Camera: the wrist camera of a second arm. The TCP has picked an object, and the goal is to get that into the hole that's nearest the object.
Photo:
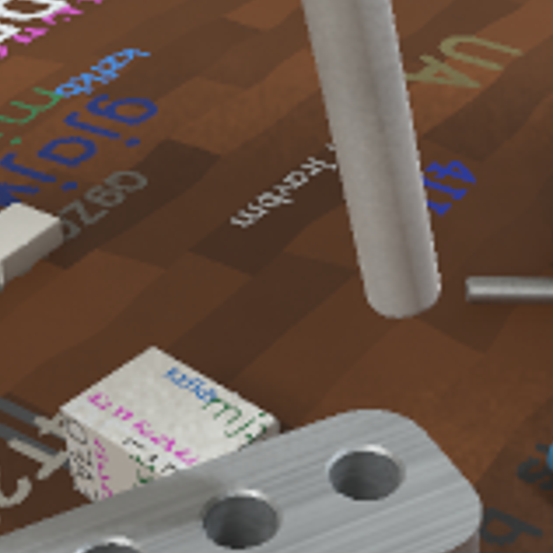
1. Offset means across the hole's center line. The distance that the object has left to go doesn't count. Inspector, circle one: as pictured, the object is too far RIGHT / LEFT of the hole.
Right
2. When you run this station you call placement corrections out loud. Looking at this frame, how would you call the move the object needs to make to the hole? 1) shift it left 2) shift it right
1
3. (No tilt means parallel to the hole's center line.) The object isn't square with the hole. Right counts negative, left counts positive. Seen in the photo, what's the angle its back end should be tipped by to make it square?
-11°
